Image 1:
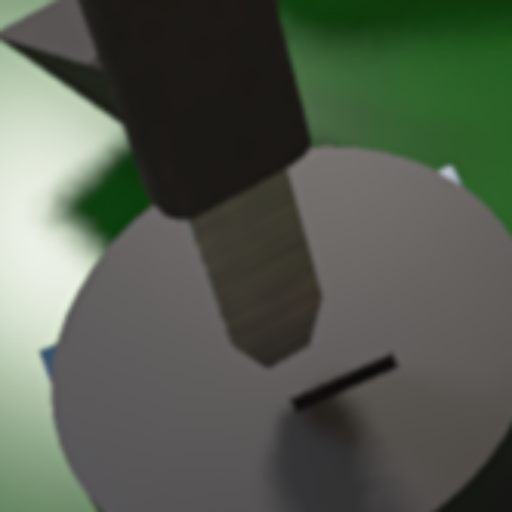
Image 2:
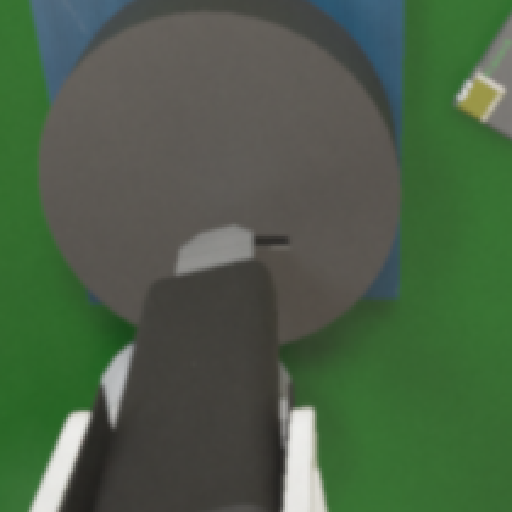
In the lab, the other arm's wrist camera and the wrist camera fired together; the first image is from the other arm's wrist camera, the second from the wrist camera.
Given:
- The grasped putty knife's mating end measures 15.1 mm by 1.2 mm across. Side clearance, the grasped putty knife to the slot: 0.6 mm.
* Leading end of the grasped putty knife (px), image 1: (287, 356)
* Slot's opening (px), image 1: (344, 382)
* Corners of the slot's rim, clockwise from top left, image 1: (291, 399), (391, 354), (397, 366), (297, 411)
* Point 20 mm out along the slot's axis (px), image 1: (315, 306)
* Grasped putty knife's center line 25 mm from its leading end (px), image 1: (250, 234)
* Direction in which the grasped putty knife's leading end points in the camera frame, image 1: [0.20, 0.58, 0.79]
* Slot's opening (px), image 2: (250, 243)
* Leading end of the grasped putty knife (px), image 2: (218, 230)
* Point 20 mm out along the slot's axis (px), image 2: (243, 289)
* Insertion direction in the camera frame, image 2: [-0.01, -0.62, 0.78]
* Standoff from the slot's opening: 5 mm
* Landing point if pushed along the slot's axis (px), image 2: (220, 221)
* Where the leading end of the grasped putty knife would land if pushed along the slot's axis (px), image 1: (294, 373)

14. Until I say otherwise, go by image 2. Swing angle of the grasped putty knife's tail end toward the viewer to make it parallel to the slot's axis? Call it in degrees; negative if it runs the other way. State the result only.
-8.9

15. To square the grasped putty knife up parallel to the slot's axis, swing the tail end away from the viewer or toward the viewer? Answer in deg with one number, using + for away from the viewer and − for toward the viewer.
+8.9

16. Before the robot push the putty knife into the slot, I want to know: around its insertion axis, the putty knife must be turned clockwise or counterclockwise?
Clockwise

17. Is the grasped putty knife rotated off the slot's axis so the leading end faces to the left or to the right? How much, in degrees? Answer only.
2.1° left

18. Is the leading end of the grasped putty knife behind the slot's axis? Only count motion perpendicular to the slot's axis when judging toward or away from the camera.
No

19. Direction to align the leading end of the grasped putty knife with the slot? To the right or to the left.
Right

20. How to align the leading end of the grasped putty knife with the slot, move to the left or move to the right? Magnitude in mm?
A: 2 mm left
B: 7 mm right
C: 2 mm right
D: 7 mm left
B

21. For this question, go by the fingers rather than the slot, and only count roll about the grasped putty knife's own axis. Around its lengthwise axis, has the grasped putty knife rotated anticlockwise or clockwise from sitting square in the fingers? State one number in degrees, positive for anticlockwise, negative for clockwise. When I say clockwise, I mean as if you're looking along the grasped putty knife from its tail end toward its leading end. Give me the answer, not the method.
+11.1
